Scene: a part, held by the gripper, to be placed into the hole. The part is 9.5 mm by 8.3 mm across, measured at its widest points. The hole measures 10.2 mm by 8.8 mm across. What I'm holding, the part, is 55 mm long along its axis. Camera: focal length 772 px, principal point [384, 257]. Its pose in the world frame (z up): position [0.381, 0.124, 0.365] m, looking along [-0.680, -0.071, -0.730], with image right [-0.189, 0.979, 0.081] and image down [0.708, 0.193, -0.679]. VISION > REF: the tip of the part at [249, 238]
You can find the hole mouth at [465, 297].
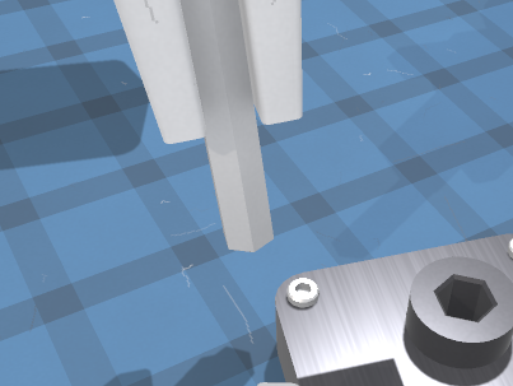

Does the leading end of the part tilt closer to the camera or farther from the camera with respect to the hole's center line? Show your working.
Leading end at [249, 238]
30 mm back along its center line: [223, 92]
If it were straight, that would be at [239, 101]
The difference has a component of 9.6 px farther from the camera
At about 3.97 px/mm, that's 9.6 / 3.97 = 2.4 mm
Its tail end leans asin(2.4 / 30) = 5° that way, so its leading end points closer to the camera
Answer: Closer
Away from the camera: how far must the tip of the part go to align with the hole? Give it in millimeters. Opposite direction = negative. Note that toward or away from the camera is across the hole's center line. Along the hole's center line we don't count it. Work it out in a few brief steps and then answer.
Leading end at [249, 238], hole at [465, 297]
Gap along the axis ≈ 1.7 mm
Pushed straight in, it lands at [249, 244]
Its miss has a component of 35.5 px farther from the camera
Scale that way ≈ 4.13 px/mm
Offset = 35.5 / 4.13 = 8.6 mm
Answer: -8.6
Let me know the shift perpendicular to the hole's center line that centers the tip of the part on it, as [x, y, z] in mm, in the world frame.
[2.3, 40.4, 0.0]
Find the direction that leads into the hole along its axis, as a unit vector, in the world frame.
[0.00, 0.00, -1.00]
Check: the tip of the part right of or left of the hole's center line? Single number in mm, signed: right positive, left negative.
-39.6
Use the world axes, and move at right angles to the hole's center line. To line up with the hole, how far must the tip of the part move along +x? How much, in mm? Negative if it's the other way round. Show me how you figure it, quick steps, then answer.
Move right ≈ 39.6 mm, along [-0.16, 0.99, 0.00]
Move farther from the camera ≈ -8.6 mm, along [-0.99, -0.16, 0.00]
x: 39.6 × -0.16 + -8.6 × -0.99 = 2.2 mm
Answer: 2.2
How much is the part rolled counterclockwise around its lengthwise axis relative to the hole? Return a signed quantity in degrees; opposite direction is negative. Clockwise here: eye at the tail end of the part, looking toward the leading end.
0
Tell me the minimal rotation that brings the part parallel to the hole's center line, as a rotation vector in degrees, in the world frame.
[-6, 4, 0]
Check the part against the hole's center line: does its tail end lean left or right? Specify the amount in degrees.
6° left
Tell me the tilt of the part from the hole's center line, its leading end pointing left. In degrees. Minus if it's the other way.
-6
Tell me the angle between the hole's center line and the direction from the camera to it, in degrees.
41
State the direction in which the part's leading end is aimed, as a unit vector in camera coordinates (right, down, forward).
[0.02, 0.74, 0.67]
